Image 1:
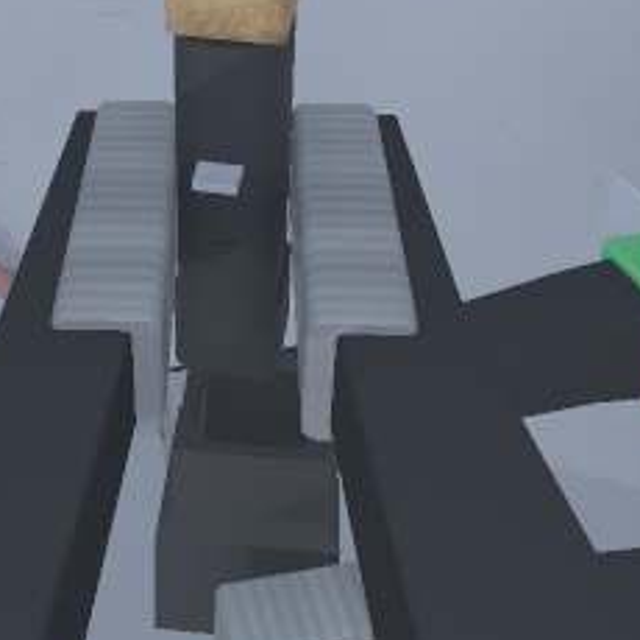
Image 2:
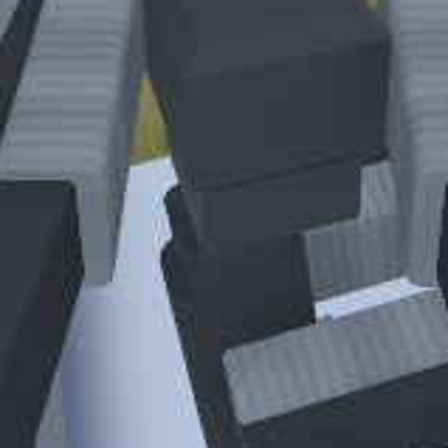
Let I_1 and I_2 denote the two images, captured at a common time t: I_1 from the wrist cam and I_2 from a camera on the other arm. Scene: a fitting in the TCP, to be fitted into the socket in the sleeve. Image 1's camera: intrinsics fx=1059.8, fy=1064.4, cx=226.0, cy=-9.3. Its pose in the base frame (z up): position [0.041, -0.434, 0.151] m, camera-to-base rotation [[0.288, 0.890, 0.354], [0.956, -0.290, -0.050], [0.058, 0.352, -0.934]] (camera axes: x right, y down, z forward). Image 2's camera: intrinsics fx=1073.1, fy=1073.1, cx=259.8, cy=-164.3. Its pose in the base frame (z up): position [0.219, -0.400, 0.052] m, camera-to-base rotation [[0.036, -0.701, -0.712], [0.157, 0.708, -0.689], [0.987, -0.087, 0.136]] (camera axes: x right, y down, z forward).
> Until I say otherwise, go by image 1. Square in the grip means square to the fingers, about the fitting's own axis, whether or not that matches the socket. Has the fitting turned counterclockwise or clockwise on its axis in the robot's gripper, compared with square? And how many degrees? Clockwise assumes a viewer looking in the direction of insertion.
clockwise, 10°

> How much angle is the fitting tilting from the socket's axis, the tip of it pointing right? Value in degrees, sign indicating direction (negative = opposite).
1

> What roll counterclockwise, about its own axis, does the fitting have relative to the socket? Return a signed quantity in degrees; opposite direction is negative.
-6

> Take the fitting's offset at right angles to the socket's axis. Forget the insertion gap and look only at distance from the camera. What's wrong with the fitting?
Too far from the camera.

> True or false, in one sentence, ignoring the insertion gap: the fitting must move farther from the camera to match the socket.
False, it must not move farther from the camera.

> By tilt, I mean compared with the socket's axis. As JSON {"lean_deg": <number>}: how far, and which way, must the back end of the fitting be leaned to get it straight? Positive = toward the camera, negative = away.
{"lean_deg": -7}

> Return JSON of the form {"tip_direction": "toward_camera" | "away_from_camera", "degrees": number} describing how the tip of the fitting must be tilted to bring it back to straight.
{"tip_direction": "toward_camera", "degrees": 7}

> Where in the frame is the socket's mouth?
(256,401)

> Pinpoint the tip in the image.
(233,337)

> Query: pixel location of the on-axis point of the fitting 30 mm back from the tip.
(236,95)

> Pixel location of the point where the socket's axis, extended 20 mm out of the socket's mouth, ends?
(265,234)

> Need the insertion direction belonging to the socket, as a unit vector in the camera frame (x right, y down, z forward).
[-0.03, 0.94, 0.34]

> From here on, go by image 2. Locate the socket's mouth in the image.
(258,178)

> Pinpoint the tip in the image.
(223,204)

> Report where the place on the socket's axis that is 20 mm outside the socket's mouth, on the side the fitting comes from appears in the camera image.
(258,317)

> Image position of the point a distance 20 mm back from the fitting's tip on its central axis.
(248,327)

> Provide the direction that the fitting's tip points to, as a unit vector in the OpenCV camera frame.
[-0.12, -0.86, -0.50]

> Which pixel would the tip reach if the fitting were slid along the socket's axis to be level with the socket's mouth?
(222,165)

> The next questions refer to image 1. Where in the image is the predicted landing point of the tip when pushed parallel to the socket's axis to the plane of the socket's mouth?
(231,379)

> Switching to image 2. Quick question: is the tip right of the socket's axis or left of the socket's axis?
left

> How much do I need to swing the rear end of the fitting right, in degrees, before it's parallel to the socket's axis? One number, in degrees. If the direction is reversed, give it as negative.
-7
